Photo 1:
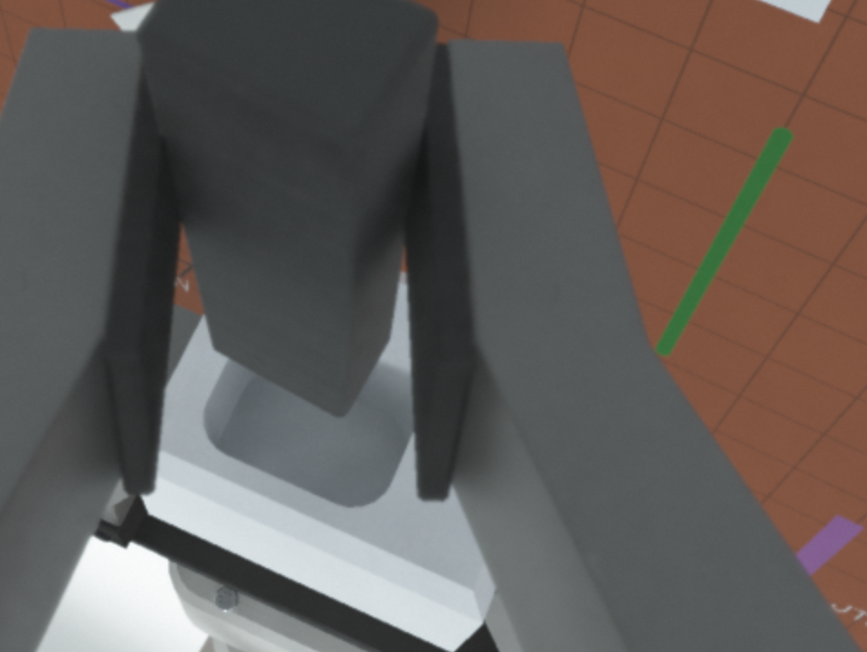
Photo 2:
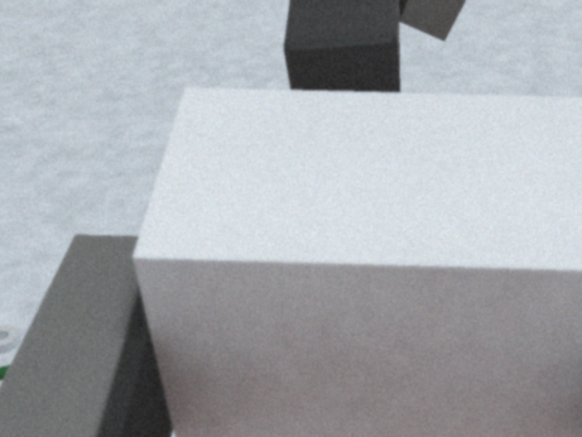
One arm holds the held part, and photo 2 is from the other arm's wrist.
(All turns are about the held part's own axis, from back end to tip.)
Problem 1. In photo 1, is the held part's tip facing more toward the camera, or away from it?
Away
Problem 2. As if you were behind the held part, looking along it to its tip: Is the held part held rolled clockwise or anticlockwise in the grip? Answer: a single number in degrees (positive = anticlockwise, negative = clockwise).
-29
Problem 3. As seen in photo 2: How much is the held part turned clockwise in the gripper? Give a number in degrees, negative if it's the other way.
-29
